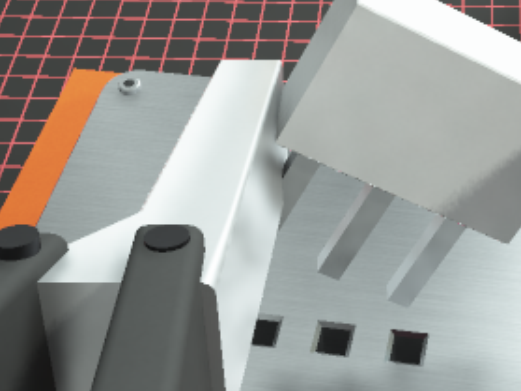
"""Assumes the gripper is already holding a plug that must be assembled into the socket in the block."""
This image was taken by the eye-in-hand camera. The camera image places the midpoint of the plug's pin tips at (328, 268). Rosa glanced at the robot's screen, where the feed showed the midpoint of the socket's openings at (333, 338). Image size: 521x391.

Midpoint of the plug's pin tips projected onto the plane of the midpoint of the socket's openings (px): (334, 333)
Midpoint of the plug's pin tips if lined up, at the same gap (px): (326, 274)
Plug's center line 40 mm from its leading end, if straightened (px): (307, 74)
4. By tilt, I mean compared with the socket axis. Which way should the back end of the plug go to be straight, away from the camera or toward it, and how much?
Toward the camera, 11 degrees.
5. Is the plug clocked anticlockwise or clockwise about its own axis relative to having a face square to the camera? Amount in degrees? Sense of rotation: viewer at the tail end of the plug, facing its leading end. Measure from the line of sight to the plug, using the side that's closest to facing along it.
Anticlockwise, 20°
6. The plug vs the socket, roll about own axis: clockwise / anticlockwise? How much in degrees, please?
Anticlockwise, 8°
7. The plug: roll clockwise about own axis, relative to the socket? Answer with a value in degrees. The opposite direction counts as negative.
-8
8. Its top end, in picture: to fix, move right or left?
left
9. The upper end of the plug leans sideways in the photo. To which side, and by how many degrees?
Right, 32°
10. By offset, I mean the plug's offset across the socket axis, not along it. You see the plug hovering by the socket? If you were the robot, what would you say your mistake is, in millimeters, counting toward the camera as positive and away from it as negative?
-1.0 mm
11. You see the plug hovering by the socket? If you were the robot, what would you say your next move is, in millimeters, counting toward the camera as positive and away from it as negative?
+1.0 mm
